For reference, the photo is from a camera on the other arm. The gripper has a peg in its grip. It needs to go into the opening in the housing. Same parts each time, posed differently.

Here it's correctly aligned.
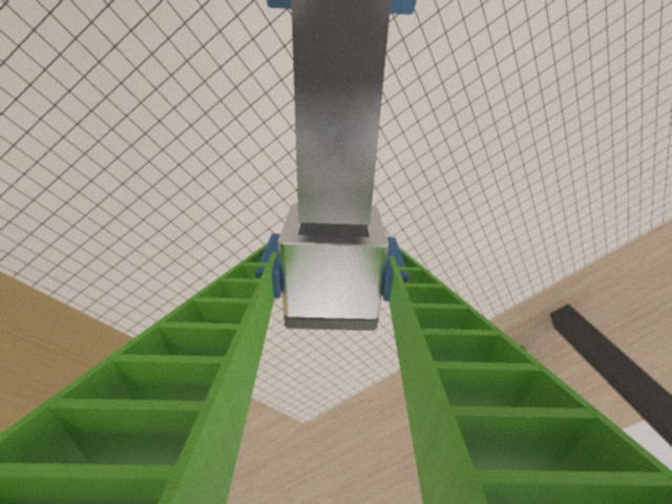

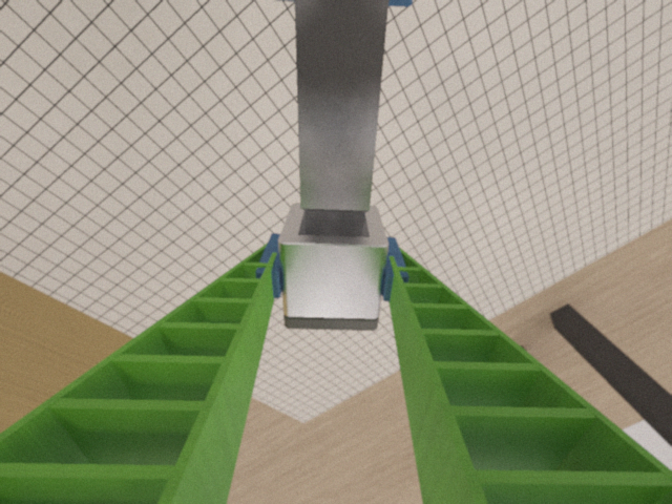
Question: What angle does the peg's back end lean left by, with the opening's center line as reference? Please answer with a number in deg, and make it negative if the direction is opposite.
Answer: 0

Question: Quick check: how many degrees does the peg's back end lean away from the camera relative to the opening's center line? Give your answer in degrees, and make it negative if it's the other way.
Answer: 0

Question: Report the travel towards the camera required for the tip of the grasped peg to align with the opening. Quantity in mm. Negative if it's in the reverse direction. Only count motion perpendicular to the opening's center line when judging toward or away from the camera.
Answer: 5.1

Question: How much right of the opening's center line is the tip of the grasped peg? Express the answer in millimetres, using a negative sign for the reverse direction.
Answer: 0.2

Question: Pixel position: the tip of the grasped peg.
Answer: [335, 201]

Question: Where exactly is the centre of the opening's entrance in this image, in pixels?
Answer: [334, 221]

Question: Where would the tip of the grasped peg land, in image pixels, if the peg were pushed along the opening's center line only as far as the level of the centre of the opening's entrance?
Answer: [335, 215]

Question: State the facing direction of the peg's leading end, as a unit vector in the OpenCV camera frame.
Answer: [-0.04, 0.87, 0.50]

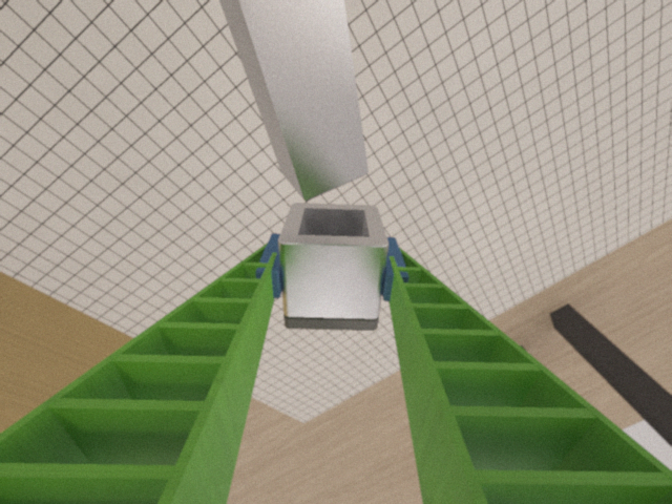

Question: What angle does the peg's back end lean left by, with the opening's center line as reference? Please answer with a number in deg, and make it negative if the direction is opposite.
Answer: 13

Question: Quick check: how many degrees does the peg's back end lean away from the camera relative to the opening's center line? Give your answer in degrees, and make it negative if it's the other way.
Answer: -14

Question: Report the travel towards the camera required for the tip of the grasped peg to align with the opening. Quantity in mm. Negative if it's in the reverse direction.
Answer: 3.2

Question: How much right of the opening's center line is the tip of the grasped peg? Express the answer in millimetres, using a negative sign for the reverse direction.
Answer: -3.7

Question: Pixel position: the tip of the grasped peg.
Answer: [323, 176]

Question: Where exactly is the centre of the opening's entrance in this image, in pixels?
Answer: [334, 221]

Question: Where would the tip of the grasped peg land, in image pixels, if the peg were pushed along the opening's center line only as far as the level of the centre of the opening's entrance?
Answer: [323, 216]

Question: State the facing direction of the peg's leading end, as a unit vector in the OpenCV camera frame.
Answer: [0.19, 0.71, 0.68]

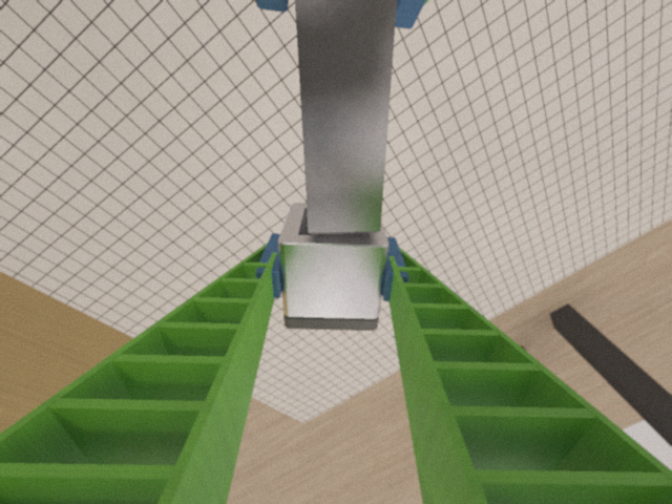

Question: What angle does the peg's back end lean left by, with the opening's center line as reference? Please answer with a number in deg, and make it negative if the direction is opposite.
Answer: 2

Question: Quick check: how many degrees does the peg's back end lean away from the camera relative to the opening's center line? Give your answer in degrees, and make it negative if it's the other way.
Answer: 0

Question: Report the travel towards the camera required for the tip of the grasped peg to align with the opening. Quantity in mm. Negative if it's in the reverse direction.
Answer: -1.8

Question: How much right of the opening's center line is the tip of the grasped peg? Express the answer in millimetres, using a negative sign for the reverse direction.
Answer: 2.7

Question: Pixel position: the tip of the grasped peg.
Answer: [342, 220]

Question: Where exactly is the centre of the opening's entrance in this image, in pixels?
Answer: [334, 221]

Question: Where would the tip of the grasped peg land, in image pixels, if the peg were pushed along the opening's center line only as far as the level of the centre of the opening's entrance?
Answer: [342, 223]

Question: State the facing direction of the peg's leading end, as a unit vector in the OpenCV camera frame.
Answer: [0.00, 0.87, 0.50]

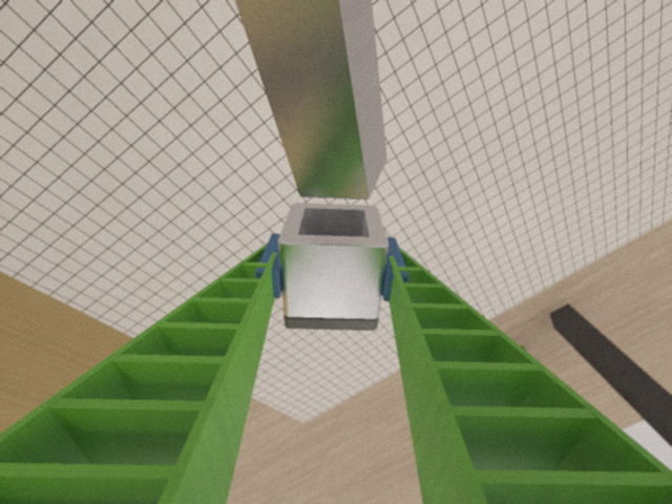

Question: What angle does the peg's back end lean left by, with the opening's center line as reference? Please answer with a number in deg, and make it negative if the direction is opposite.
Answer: 13

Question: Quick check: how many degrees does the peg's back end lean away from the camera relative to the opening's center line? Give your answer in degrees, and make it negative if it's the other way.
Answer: -13

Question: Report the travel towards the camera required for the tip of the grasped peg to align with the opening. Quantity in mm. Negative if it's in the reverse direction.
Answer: -1.1

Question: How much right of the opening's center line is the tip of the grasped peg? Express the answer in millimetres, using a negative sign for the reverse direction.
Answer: 3.1

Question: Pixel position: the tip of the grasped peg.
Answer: [345, 181]

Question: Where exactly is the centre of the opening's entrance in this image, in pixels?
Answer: [334, 221]

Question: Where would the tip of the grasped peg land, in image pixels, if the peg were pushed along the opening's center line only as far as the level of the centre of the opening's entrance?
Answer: [343, 223]

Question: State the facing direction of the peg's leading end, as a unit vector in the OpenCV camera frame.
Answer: [0.19, 0.72, 0.67]

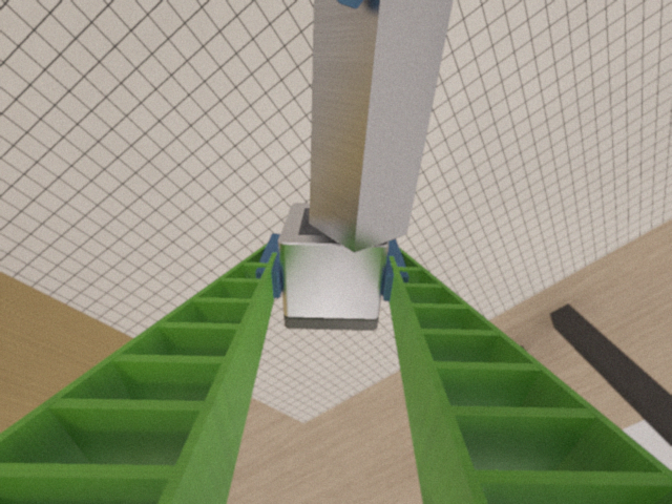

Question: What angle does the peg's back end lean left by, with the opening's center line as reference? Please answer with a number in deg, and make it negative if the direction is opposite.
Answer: -2

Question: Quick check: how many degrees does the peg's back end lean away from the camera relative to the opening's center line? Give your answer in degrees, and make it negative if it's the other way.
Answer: 0

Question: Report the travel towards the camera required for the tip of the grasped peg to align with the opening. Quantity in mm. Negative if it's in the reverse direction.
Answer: -8.3

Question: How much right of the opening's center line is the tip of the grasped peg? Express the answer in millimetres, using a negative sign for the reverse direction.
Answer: 7.4

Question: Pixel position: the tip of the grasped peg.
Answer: [357, 232]

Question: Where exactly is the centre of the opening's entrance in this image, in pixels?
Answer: [334, 221]

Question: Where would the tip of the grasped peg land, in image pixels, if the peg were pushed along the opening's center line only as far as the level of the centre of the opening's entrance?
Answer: [357, 233]

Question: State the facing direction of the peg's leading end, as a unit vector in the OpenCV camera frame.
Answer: [-0.07, 0.87, 0.49]

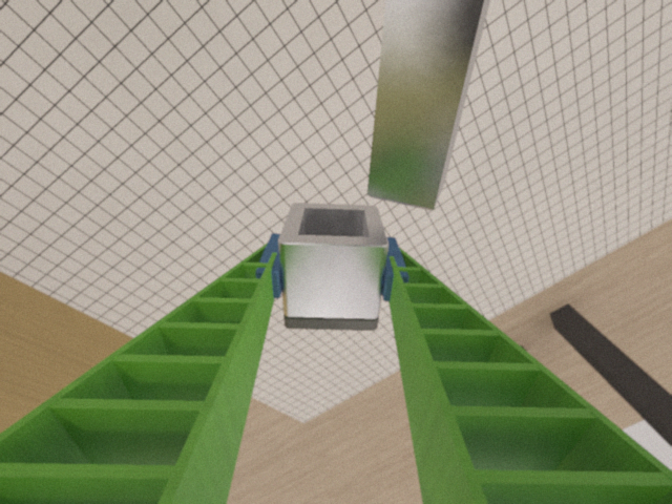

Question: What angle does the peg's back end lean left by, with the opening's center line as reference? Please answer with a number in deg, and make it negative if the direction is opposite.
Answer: -1

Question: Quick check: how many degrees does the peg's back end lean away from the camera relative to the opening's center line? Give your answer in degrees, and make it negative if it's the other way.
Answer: -5

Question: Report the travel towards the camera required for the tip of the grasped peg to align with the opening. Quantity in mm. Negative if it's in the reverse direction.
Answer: 8.7

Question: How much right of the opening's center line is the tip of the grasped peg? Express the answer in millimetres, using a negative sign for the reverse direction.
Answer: 22.7

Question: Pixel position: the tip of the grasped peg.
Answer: [406, 192]

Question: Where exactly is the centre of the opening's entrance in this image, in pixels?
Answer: [334, 221]

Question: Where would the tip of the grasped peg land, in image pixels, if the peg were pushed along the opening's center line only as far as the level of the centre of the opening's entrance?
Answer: [403, 216]

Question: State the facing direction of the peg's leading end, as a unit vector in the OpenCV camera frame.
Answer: [-0.04, 0.82, 0.57]
